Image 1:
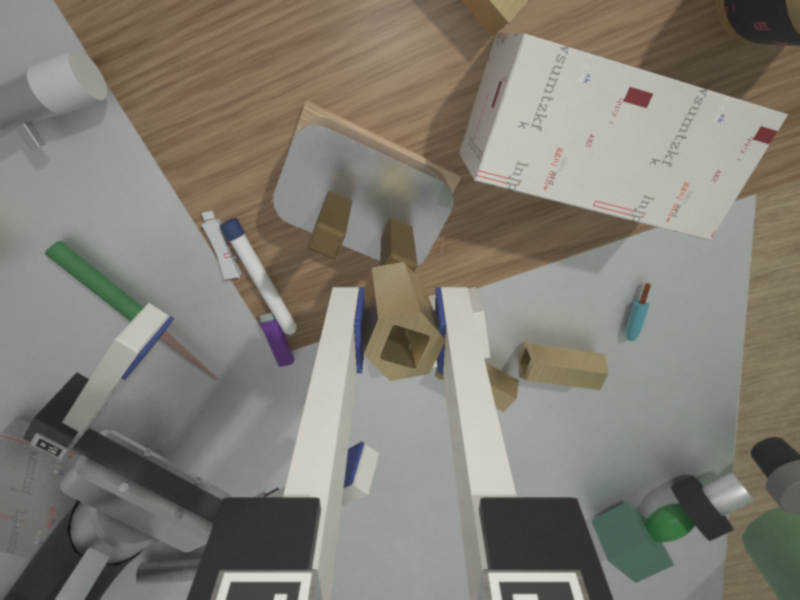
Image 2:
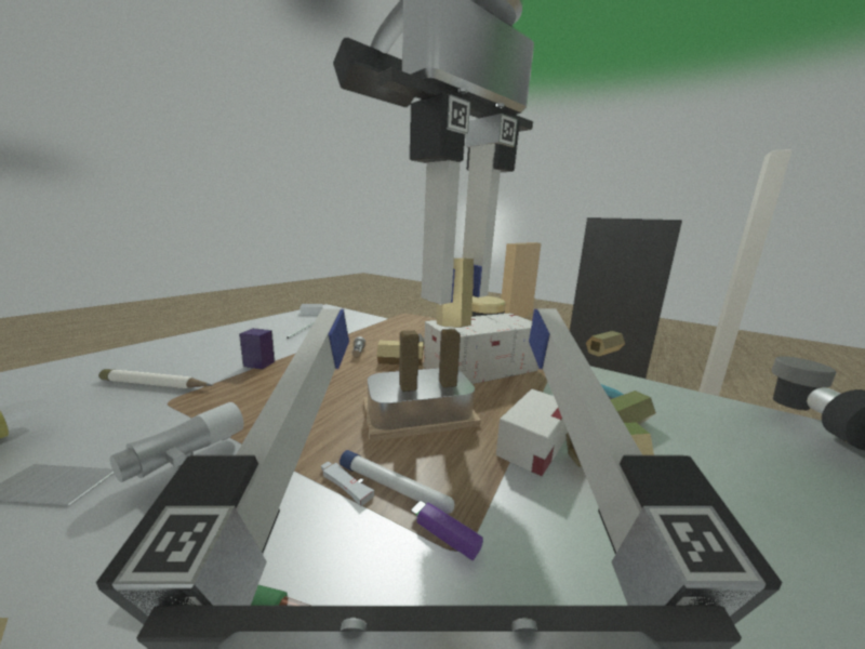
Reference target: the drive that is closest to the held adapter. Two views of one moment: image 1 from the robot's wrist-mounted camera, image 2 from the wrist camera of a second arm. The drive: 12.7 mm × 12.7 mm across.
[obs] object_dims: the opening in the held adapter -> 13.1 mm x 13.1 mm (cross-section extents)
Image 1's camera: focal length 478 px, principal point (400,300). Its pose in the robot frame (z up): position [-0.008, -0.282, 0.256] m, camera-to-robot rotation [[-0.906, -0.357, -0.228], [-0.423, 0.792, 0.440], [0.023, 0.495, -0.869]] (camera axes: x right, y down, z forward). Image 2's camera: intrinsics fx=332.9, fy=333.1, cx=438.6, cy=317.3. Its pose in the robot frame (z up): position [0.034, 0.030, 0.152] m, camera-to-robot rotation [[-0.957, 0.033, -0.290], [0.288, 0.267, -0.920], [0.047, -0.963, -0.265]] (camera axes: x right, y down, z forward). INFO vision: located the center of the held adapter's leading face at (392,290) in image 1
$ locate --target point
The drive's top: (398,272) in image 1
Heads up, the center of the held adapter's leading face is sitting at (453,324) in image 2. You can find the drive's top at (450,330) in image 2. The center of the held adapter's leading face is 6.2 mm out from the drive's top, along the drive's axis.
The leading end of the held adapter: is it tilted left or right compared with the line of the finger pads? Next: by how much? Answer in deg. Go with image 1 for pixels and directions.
Left, 5°
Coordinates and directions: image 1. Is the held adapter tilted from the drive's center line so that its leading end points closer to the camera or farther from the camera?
Farther
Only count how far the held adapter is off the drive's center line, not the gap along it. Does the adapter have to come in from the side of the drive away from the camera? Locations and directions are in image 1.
Yes
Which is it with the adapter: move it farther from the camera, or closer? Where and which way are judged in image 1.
Move it closer to the camera, 5.2 mm.
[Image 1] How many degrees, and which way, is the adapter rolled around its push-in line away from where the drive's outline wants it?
3° counterclockwise.
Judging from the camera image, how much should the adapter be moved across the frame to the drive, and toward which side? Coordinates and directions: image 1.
2.8 mm toward the right
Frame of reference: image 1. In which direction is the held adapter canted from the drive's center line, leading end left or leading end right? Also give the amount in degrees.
Left, 4°
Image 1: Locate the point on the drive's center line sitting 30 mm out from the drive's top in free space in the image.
(400,308)
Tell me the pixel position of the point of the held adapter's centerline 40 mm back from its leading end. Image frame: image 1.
(401,334)
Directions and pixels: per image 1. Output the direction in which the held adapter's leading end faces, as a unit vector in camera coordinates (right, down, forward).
[-0.10, -0.39, 0.92]
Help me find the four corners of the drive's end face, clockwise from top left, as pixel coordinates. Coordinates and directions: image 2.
(442,328), (455,328), (459,332), (446,332)
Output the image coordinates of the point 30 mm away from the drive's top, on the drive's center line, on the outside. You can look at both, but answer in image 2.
(453,292)
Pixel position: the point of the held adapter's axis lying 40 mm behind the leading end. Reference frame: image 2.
(455,271)
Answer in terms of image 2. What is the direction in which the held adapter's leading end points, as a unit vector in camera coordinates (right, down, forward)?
[-0.02, 0.99, 0.13]
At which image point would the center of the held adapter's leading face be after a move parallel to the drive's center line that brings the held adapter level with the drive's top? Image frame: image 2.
(453,332)
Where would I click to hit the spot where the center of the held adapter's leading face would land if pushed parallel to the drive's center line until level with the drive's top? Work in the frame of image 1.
(392,283)
